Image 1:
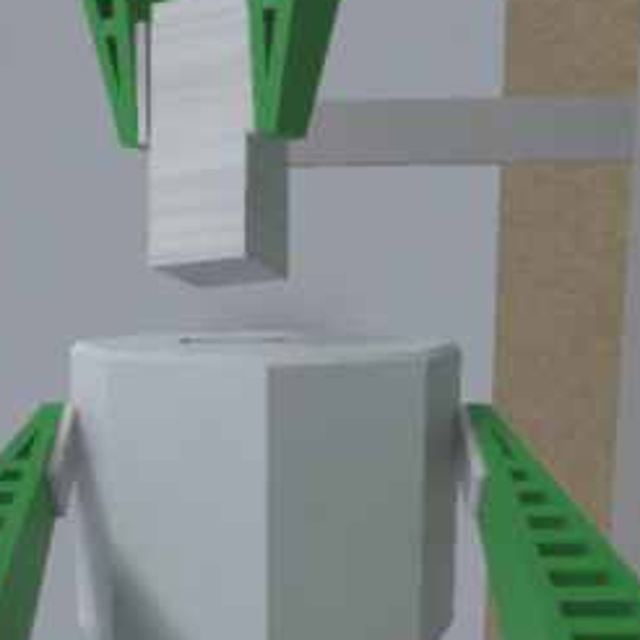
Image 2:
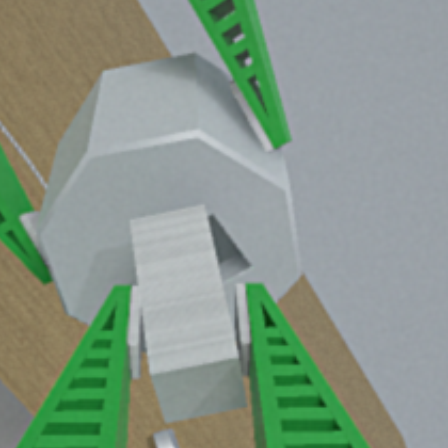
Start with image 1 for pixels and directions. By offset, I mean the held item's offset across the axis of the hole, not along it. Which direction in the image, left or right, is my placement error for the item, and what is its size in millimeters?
Left, 2.0 mm
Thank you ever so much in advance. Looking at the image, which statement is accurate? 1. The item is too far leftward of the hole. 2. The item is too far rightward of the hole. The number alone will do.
1
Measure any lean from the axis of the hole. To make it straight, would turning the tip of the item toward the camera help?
No
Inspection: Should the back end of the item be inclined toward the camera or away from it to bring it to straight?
The back end should be inclined 13° toward the camera.
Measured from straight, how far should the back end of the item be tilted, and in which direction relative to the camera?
13°, toward the camera
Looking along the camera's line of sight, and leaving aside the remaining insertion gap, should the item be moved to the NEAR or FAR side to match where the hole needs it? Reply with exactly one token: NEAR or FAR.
FAR
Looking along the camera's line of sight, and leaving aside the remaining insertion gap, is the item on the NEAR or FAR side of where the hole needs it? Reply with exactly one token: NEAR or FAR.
NEAR
